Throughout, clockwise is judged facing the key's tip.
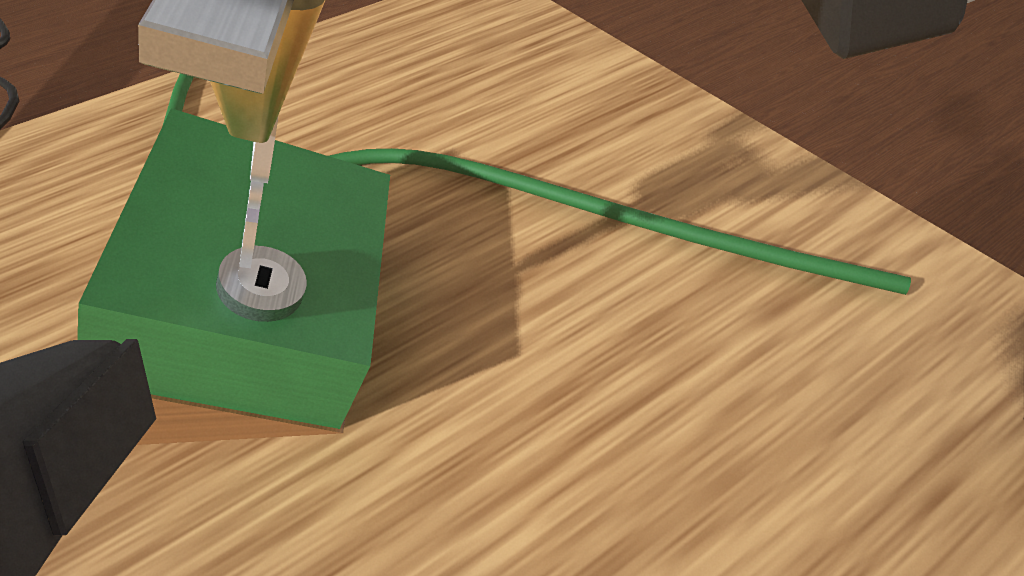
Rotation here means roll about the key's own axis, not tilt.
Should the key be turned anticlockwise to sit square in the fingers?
yes
